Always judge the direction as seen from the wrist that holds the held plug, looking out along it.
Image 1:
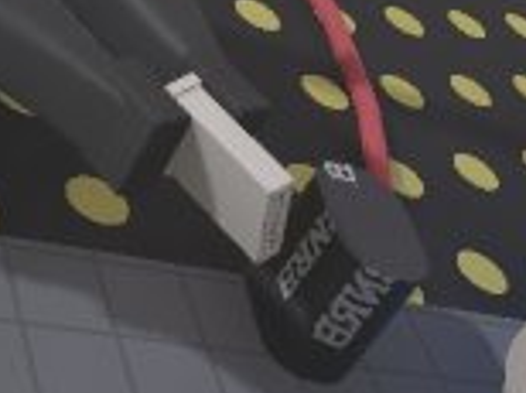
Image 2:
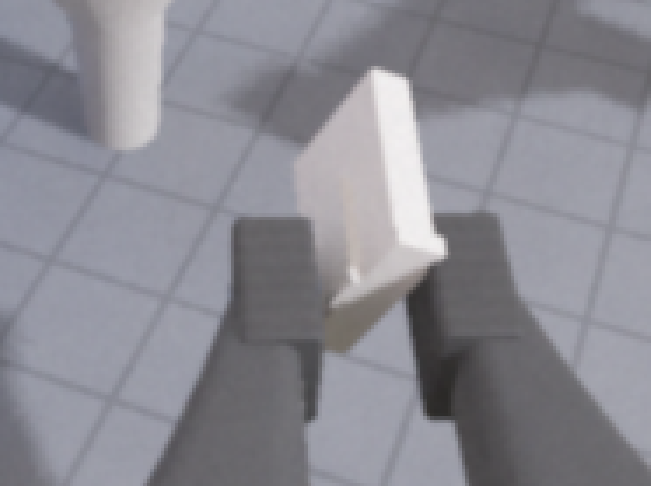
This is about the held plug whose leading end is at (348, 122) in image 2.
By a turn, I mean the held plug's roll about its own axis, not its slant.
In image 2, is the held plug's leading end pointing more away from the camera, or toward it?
Away
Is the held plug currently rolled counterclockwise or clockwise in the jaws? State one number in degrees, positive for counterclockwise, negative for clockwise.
-26
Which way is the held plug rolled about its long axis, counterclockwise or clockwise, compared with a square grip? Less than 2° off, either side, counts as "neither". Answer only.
Clockwise
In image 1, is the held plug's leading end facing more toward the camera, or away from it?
Toward
